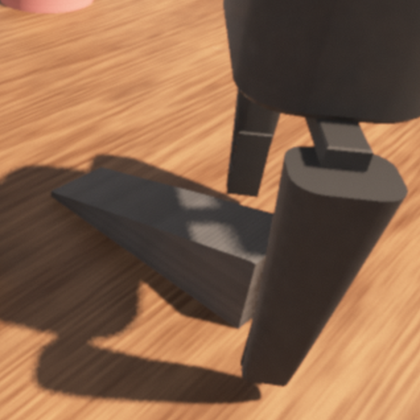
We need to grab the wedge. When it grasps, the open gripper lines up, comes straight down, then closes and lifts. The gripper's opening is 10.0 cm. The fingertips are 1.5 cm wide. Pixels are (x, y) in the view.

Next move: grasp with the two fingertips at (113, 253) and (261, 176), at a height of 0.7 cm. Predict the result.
It's held firmly, and lifts cleanly.
